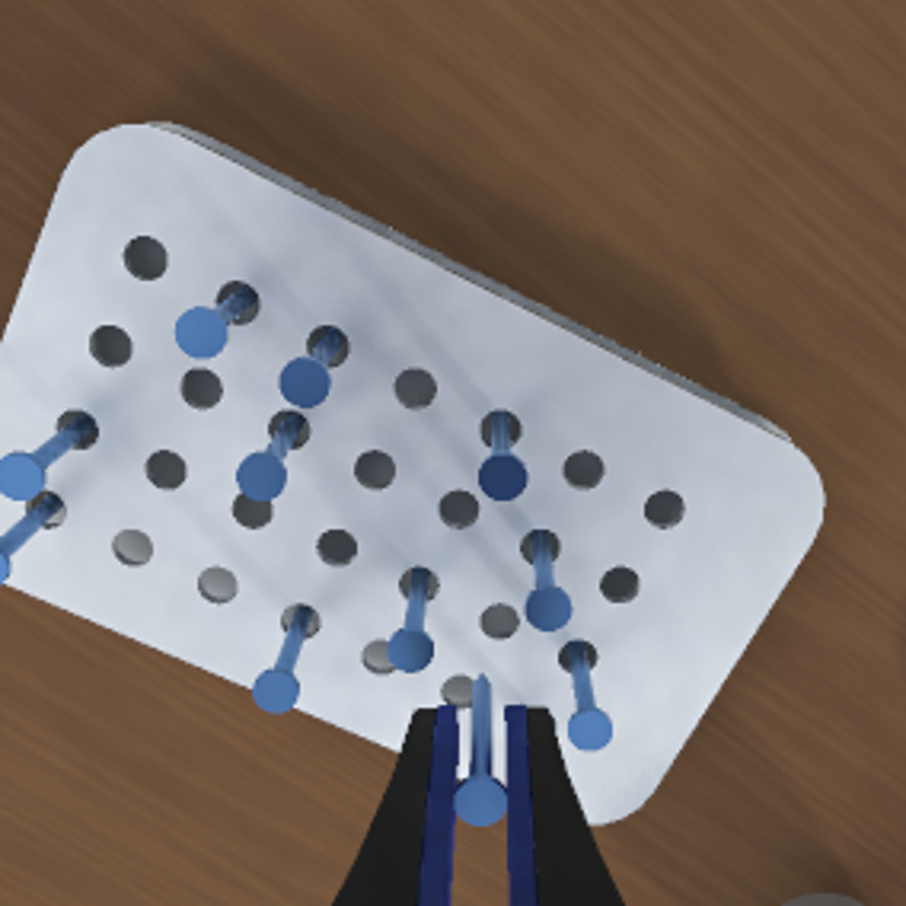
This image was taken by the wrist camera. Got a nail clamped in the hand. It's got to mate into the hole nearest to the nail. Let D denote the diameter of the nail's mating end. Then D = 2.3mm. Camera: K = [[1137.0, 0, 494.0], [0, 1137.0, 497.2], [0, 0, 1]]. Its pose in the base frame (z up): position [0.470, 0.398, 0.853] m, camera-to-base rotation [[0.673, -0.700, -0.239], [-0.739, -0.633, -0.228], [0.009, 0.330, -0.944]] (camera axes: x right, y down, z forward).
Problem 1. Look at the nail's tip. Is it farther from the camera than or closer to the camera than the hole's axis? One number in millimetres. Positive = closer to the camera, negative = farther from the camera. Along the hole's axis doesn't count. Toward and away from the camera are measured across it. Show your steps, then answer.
Leading end at [482, 674], hole at [499, 621]
Gap along the axis ≈ 10.2 mm
Pushed straight in, it lands at [482, 635]
Its miss has a component of 13.3 px farther from the camera
Scale that way ≈ 7.27 px/mm
Offset = 13.3 / 7.27 = 1.8 mm
=> -1.8
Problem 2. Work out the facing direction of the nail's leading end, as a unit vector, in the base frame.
[-0.02, -0.02, -1.00]
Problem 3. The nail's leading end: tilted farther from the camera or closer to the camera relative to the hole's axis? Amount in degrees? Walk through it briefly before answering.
Leading end at [482, 674]
20 mm back along its center line: [481, 764]
If it were straight, that would be at [481, 769]
The difference has a component of 5.2 px closer to the camera
At about 8.68 px/mm, that's 5.2 / 8.68 = 0.6 mm
Its tail end leans asin(0.6 / 20) = 2° that way, so its leading end points farther from the camera
=> Farther, 2°
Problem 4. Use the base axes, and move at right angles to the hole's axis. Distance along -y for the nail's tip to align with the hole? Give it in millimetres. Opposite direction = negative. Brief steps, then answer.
Move right ≈ 2.2 mm, along [0.68, -0.73, 0.00]
Move farther from the camera ≈ -1.8 mm, along [-0.73, -0.68, 0.00]
y: 2.2 × -0.73 + -1.8 × -0.68 = -0.4 mm
=> 0.4
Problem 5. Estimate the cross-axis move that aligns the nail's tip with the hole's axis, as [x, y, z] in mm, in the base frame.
[2.8, -0.4, 0.0]
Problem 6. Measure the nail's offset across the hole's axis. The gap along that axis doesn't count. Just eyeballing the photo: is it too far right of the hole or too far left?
It's too far left.
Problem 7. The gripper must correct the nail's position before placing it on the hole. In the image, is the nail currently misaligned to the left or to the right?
To the left
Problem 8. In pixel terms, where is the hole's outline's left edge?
[479, 622]
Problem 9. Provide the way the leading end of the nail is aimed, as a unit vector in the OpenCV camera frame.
[-0.01, -0.30, 0.95]
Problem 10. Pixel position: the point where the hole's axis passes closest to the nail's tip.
[500, 659]
